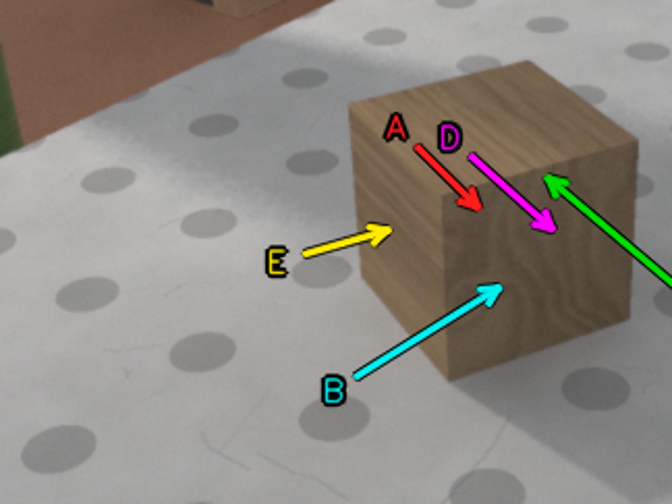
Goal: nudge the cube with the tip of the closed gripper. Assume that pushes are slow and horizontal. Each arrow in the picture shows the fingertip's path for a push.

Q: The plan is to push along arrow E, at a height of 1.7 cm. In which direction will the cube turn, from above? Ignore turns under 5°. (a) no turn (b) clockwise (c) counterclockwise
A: b
